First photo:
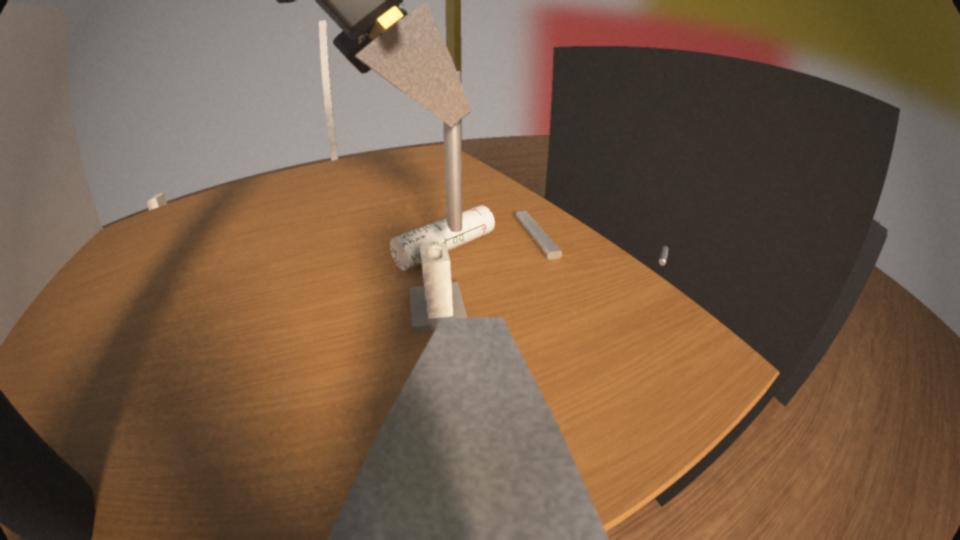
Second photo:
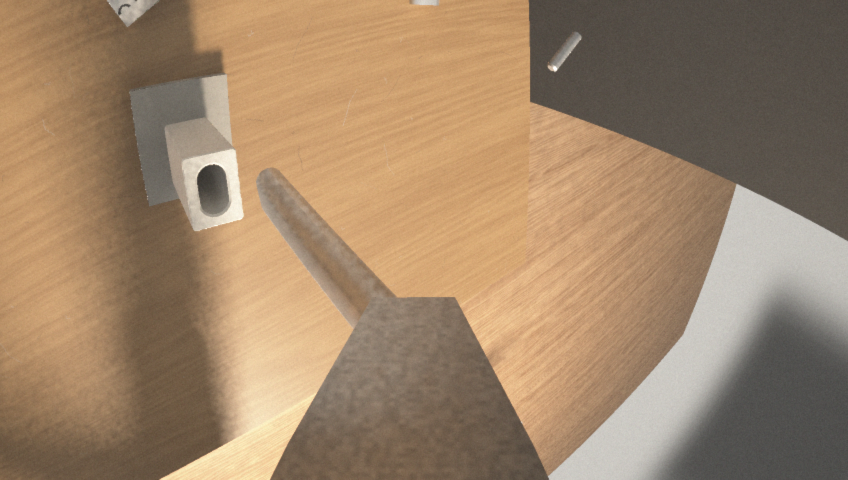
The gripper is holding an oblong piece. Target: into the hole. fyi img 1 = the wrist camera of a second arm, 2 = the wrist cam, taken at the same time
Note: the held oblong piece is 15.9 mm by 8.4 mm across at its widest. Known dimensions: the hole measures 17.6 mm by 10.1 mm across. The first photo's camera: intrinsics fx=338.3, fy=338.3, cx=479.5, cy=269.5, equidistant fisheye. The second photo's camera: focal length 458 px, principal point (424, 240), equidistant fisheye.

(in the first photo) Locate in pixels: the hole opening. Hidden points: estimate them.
(434, 252)

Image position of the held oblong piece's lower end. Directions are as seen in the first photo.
(454, 226)

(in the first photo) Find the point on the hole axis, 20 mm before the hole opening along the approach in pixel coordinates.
(432, 226)

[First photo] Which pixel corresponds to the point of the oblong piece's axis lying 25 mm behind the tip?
(453, 191)

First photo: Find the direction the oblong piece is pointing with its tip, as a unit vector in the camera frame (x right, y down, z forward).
[-0.01, 0.80, 0.60]

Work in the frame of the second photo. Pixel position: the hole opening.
(213, 190)

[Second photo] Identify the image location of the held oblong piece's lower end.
(271, 191)

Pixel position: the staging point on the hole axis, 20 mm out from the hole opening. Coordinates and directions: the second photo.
(229, 214)

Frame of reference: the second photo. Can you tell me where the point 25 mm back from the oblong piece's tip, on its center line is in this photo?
(304, 231)

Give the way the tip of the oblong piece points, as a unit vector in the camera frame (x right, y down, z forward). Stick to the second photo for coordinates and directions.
[-0.59, -0.50, 0.64]

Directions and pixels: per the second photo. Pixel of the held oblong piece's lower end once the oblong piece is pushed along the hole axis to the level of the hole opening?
(254, 173)

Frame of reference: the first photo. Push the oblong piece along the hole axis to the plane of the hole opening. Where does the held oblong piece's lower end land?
(455, 248)

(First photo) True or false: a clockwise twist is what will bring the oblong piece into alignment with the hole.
True

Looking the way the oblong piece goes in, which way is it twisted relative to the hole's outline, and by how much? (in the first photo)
Counterclockwise, 8°

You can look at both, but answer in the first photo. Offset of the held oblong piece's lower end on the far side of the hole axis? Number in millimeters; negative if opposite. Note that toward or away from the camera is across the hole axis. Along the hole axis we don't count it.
4.0

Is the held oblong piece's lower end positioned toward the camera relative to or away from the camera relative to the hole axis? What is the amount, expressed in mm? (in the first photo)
4.0 mm away

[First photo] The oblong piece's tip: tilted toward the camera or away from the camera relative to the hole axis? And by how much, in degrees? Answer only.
4° away

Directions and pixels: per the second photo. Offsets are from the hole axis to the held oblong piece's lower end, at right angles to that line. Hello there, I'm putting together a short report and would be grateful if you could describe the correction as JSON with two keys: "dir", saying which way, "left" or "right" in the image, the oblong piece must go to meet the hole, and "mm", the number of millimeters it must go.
{"dir": "left", "mm": 14.9}

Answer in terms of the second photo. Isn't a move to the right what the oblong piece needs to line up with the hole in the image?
No

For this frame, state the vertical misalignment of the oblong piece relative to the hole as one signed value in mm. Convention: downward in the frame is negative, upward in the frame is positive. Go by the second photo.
+1.5 mm

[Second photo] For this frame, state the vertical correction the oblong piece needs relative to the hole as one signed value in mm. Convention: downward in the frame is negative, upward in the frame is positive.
-1.5 mm

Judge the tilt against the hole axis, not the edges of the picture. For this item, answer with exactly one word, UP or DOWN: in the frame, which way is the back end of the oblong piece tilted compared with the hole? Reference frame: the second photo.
DOWN

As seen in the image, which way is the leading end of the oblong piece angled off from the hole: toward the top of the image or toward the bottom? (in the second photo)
top
